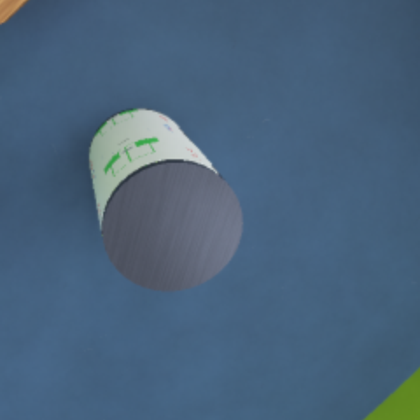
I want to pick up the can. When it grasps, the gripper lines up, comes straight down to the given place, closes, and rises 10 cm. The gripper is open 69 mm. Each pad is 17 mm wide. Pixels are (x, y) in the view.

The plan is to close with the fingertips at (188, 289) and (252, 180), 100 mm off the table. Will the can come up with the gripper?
No
